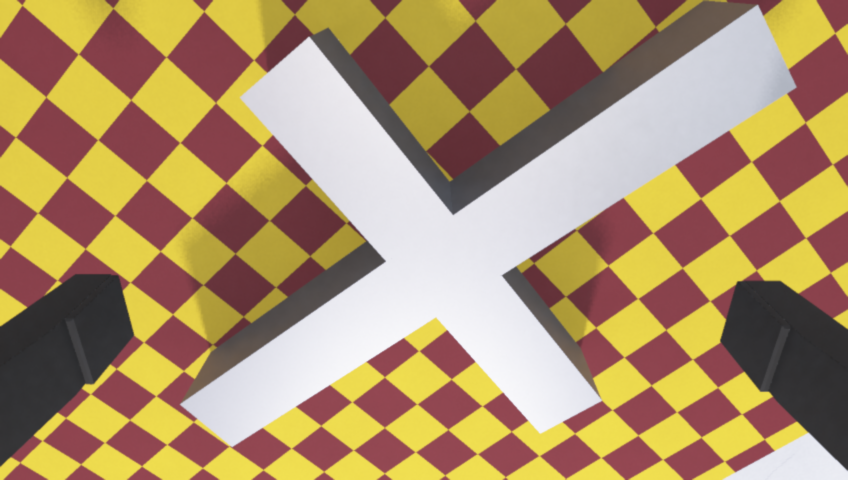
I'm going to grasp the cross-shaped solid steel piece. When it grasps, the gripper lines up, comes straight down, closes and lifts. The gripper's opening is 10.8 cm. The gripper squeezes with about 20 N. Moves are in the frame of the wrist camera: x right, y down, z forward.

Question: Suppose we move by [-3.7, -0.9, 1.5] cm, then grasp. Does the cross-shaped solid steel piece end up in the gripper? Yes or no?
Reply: No
